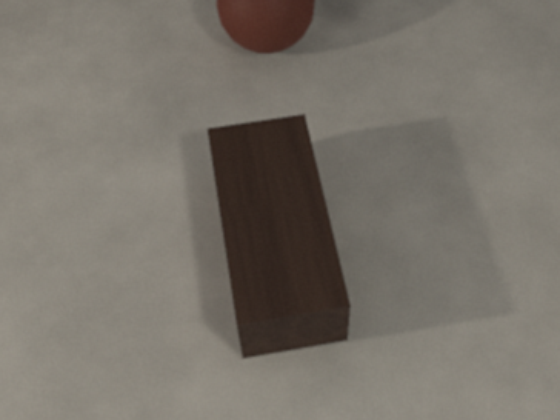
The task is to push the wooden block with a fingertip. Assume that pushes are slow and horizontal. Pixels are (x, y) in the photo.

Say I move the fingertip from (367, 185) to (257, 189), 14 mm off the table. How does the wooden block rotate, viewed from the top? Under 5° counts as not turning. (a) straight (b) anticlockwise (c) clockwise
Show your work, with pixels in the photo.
In the photo, it goes mostly left.
The center of mass is at (275, 231).
The push's line passes above the center of mass.
Pushing left, above the center of mass, turns it counterclockwise.
Answer: b
